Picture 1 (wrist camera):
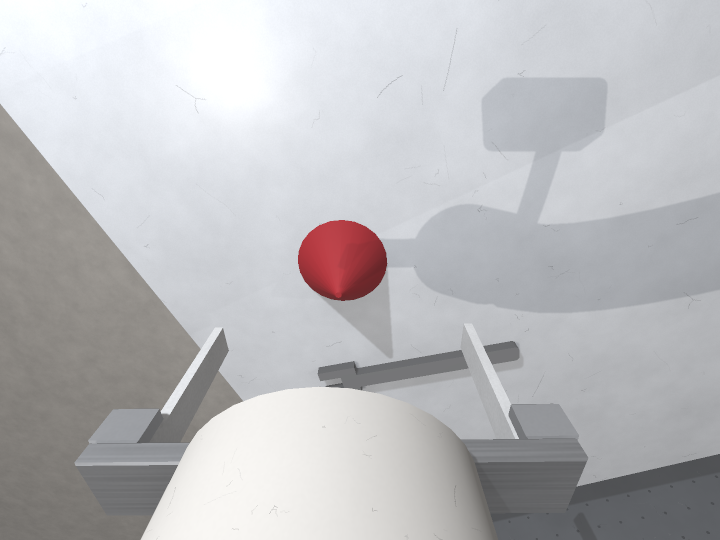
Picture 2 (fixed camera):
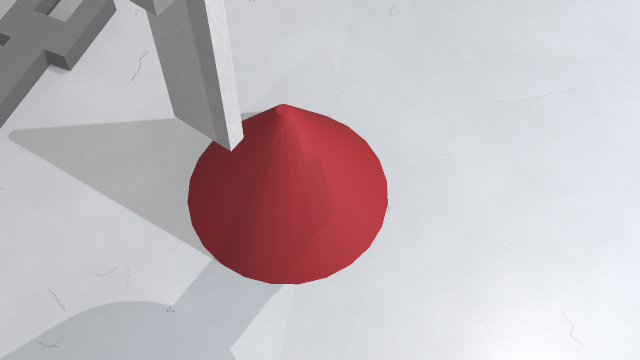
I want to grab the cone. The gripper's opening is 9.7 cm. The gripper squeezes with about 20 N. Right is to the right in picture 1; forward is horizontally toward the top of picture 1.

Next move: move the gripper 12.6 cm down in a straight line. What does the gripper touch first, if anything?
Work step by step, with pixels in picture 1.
Path of the gripper's tip: (343, 336) to (352, 230)
Height above the table: 14.1 cm to 1.5 cm
Nothing is in the way.
Answer: Nothing
